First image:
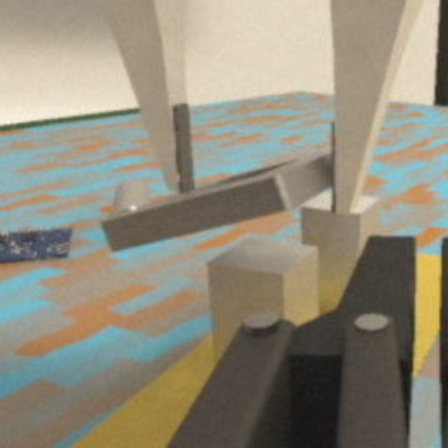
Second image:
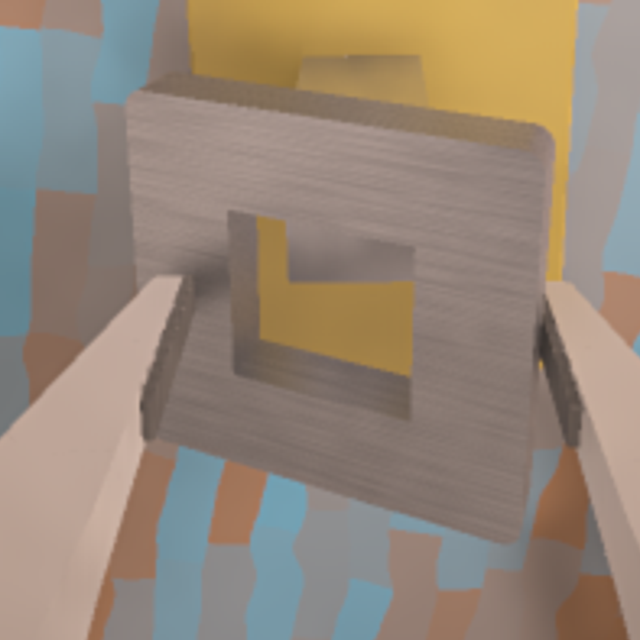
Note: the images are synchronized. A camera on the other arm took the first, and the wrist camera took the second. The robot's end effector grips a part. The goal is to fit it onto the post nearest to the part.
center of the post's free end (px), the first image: [265, 254]
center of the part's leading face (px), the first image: [252, 204]
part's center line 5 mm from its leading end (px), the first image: [247, 189]
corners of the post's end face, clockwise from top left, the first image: [207, 262], [249, 237], [317, 247], [283, 274]
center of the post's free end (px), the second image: [360, 216]
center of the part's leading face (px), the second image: [341, 280]
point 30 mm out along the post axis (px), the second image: [359, 326]
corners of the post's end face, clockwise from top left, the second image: [283, 148], [436, 147], [435, 281], [288, 282]
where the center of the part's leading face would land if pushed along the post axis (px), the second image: [344, 224]
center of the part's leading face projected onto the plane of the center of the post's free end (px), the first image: [254, 254]
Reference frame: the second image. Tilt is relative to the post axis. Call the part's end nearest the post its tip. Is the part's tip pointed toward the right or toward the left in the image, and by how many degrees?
Toward the right, 20°
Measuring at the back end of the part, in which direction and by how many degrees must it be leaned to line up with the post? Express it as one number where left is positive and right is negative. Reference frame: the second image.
-20°
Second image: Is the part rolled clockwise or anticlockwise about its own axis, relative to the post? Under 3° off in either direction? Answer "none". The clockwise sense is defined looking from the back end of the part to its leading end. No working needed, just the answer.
none
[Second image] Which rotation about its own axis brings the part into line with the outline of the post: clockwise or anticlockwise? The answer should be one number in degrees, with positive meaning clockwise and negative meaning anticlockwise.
-1
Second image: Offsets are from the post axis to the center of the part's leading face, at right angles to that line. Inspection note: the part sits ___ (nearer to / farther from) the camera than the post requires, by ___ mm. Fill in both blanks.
Farther from, 1.6 mm
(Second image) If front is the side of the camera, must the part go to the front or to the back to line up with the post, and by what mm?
To the front, 1.6 mm.
